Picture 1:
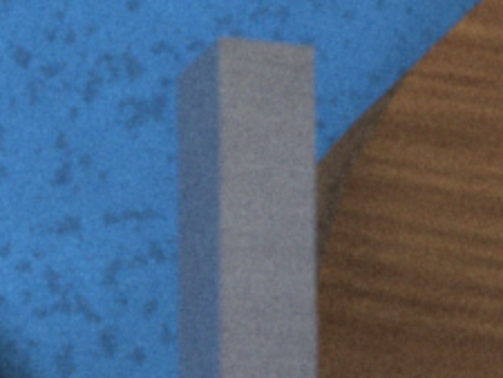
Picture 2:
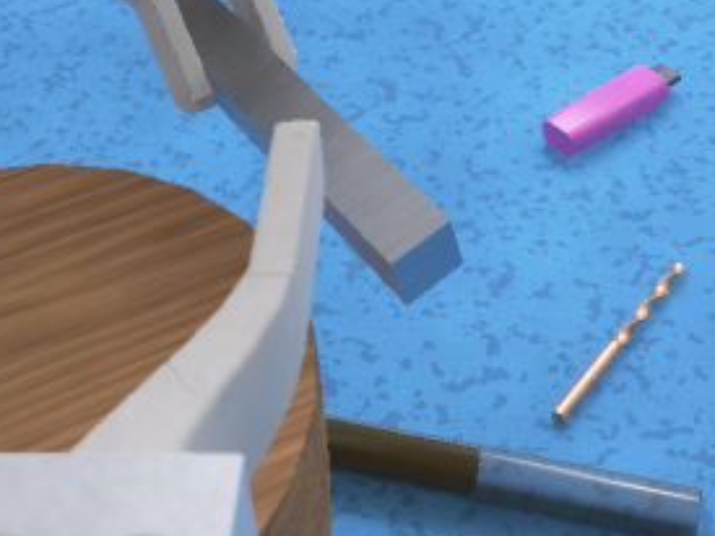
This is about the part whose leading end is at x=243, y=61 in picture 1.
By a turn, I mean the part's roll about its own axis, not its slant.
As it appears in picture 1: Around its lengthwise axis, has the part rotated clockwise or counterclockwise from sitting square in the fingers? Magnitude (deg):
clockwise, 14°

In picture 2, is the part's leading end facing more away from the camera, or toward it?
toward
